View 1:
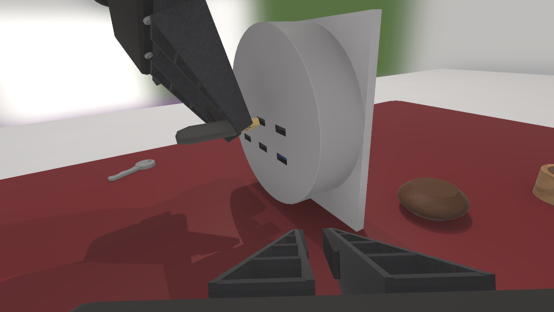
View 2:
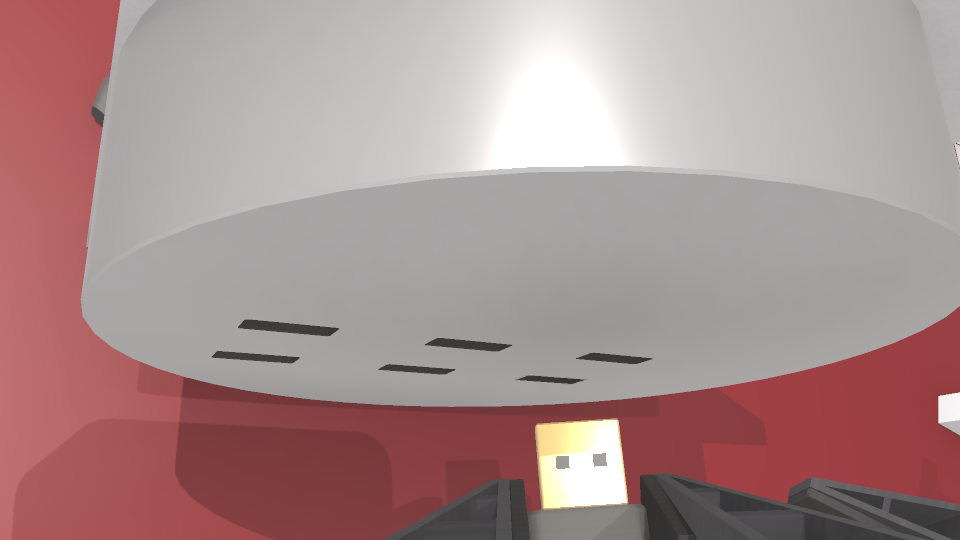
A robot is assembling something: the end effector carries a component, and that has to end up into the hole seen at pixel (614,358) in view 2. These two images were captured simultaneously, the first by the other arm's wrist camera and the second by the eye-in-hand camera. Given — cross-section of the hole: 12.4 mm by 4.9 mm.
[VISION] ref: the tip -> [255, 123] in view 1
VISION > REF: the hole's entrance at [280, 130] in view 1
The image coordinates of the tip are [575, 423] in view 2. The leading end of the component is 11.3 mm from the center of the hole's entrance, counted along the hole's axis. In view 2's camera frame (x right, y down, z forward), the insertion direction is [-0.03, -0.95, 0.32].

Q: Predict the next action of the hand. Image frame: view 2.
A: Swing the component's tail end 2° left, pivoting on its tip. Roll it 30° clockwise, as seen from its tail end. Shift the component 6.7 mm right and 9.8 mm away from the camera. Then slide it straight in.
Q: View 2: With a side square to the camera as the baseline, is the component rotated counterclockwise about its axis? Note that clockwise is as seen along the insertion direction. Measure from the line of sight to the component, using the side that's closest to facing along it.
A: no
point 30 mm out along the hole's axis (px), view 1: [234, 140]
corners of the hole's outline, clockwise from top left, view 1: [275, 124], [285, 128], [285, 136], [275, 131]
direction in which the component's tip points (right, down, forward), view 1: [0.85, -0.22, 0.47]
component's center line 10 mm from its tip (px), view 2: [582, 493]
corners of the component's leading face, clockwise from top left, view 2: [535, 423], [618, 417], [614, 422], [534, 427]
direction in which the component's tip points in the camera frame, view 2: [-0.06, -0.94, 0.33]
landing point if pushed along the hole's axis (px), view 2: [570, 347]
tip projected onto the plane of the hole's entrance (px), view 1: [271, 120]
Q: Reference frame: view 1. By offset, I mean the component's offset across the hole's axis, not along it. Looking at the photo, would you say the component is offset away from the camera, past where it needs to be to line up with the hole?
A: Yes
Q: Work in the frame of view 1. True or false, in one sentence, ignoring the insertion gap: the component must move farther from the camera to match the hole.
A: False, it must not move farther from the camera.
